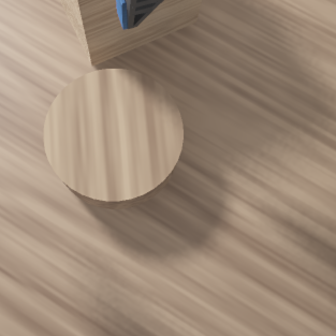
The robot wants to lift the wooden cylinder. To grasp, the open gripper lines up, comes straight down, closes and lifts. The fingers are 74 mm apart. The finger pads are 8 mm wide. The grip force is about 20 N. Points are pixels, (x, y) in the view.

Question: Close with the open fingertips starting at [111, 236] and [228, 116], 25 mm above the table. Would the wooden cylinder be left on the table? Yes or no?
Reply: Yes
